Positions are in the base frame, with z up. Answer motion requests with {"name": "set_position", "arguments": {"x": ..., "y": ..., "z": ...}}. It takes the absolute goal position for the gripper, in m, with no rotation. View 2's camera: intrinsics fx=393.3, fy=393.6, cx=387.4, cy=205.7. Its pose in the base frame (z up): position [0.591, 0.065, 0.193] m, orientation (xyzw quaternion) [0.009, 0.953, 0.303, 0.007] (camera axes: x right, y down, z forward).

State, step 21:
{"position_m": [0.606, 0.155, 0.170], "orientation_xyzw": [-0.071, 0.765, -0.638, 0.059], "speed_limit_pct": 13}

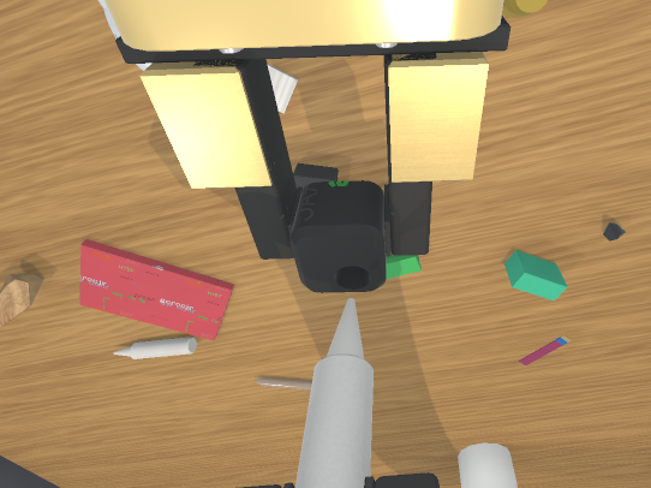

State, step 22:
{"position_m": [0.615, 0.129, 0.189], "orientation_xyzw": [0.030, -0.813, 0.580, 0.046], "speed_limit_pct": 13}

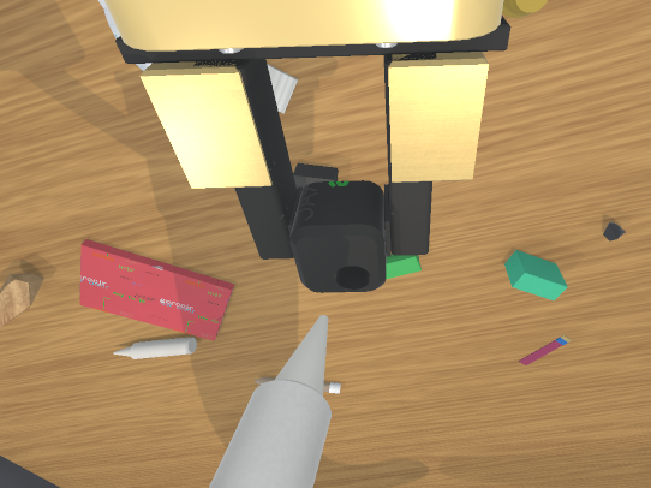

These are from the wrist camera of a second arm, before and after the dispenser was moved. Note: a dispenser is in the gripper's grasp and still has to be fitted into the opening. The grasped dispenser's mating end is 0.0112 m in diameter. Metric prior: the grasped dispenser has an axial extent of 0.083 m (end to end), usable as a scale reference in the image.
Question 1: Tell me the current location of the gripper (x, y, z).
[0.615, 0.129, 0.189]

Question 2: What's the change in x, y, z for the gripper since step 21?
[0.009, -0.026, 0.019]
